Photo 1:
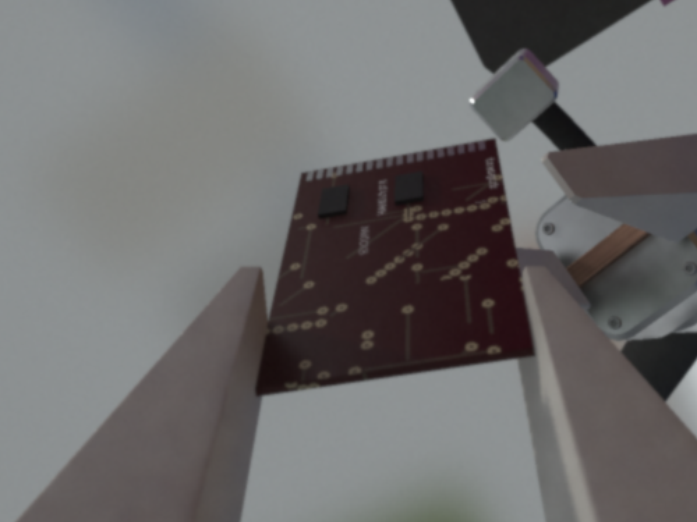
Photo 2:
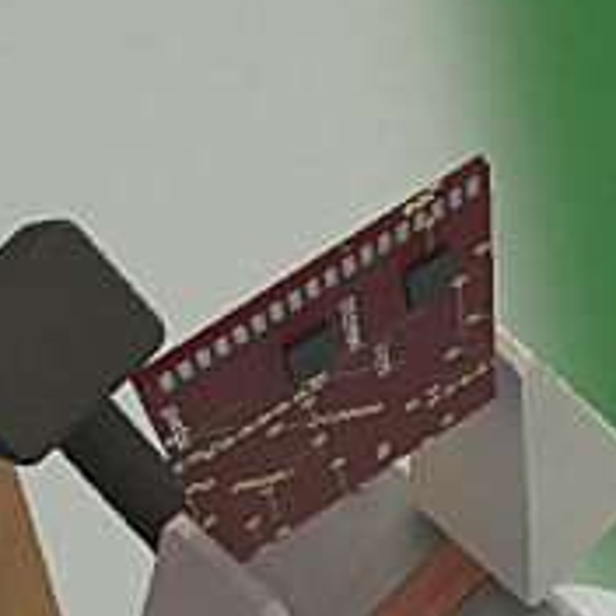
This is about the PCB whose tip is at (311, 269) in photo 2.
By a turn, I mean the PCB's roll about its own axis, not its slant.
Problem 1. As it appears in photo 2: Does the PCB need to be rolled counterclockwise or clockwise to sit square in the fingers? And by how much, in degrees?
Counterclockwise, 12°
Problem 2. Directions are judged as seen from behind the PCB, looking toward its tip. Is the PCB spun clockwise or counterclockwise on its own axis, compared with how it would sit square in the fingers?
Counterclockwise
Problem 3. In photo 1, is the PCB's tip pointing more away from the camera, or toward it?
Away
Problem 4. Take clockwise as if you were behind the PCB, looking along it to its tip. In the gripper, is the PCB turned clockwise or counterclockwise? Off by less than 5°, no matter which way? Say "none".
Counterclockwise
